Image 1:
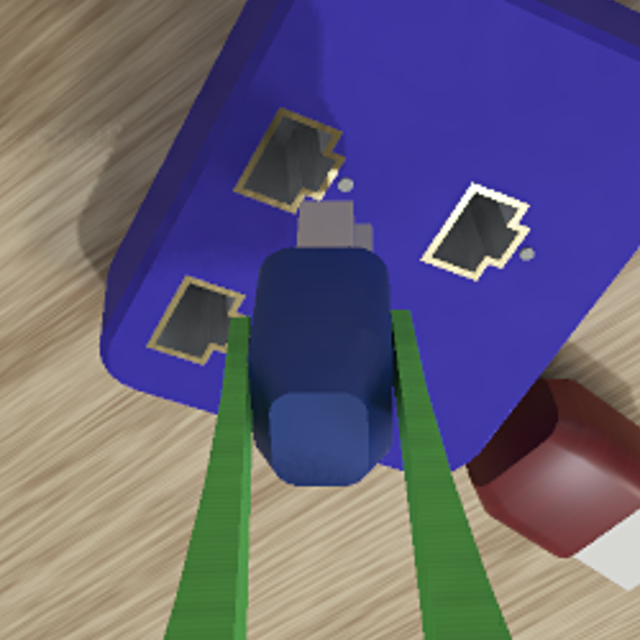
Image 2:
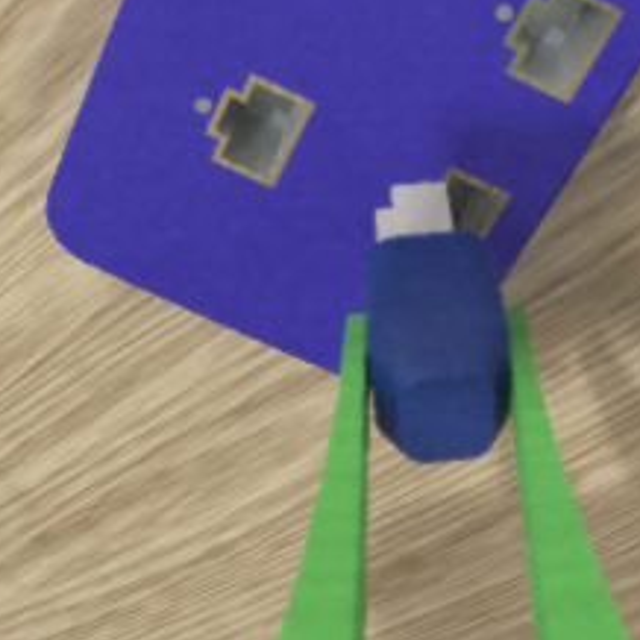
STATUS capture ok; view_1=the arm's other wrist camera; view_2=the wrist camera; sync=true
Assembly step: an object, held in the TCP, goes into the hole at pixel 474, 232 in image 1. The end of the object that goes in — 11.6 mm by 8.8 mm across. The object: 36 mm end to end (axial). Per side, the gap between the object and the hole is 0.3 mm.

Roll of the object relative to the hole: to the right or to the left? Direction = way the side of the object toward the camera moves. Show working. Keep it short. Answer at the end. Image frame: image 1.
Across its tip, its midline runs from [293, 240] to [363, 239]
Matched to the hole, that would run from [297, 225] to [359, 253]
So it's rolled about 29° to the left
So: Left

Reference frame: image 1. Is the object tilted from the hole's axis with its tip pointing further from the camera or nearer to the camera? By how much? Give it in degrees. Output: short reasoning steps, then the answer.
Tip at [328, 239]
30 mm back along its center line: [321, 400]
If it were straight, that would be at [355, 415]
The difference has a component of 19.6 px nearer to the camera
At about 7.08 px/mm, that's 19.6 / 7.08 = 2.8 mm
Its back end leans asin(2.8 / 30) = 5° that way, so its tip points further from the camera
So: Further, 5 degrees

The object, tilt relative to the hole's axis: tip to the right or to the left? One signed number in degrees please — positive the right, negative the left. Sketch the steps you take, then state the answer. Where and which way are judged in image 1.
Tip at [328, 239]
30 mm back along its center line: [321, 400]
If it were straight, that would be at [355, 415]
The difference has a component of 28.4 px to the left
At about 9.66 px/mm, that's 28.4 / 9.66 = 2.9 mm
Its back end leans asin(2.9 / 30) = 6° that way, so its tip points to the right
So: 6

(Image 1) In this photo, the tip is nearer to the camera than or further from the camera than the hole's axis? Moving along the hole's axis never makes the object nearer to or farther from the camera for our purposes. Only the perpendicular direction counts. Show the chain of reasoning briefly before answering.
Image 1: tip at [328, 239], hole at [474, 232]
Image 2: tip at [420, 221], hole at [262, 132]
Let g be the gap along the axis, d the offset away from image 1's camera, and s the offset to the right in image 1
s ≈ -18.9 mm
In image 1 it looks -4.8 mm out along the axis: 0.63 g + 0.78 d + 0.07 s = -4.8
In image 2 it looks 3.6 mm out along the axis: 0.47 g - 0.72 d + 0.51 s = 3.6
Solving: g = 9.5 mm, d = -12.2 mm
So: Nearer

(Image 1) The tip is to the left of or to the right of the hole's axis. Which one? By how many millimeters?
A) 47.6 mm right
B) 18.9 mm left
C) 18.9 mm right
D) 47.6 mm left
B

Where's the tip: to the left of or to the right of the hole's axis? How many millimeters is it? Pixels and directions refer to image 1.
Left, 18.9 mm

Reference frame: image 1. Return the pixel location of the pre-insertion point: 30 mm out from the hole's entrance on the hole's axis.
[527, 389]

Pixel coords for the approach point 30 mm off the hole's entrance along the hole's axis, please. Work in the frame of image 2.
[217, 253]

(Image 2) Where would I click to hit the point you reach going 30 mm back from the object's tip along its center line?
[441, 383]

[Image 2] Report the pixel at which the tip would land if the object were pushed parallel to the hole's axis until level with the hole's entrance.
[423, 184]

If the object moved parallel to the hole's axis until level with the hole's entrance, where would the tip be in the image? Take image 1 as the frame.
[321, 195]

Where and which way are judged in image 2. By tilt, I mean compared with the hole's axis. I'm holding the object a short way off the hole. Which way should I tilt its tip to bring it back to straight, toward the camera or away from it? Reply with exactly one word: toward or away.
away

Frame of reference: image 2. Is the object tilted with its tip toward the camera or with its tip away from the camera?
It's tilted 2° with its tip toward the camera.

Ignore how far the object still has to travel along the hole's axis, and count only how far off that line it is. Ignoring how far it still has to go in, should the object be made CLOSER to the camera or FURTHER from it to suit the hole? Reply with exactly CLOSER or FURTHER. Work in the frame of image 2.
CLOSER

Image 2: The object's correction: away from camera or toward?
Toward the camera.
